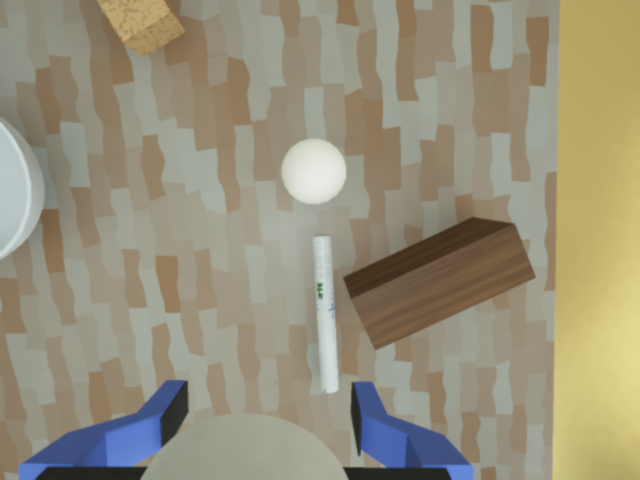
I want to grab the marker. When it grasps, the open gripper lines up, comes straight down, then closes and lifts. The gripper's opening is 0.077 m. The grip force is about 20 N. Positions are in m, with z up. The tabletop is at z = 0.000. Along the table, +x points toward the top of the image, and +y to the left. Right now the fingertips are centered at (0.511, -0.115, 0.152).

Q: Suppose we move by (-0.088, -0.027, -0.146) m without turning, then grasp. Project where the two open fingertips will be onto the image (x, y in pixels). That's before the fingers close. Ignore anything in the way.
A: (278, 394) and (362, 395)

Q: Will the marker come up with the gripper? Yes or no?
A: No

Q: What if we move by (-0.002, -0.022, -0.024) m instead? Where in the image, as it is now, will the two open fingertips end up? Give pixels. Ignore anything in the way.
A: (244, 373) and (385, 375)

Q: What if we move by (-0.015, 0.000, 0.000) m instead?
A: (190, 424) and (350, 425)

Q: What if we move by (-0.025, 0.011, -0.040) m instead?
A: (195, 397) and (325, 398)

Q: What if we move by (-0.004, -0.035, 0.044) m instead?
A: (244, 476) and (461, 477)

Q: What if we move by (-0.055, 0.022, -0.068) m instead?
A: (194, 414) and (307, 415)

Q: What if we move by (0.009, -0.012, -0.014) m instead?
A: (220, 362) and (371, 364)

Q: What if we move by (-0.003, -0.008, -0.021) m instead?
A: (217, 377) and (361, 378)

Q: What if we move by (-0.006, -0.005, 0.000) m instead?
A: (200, 407) and (361, 408)
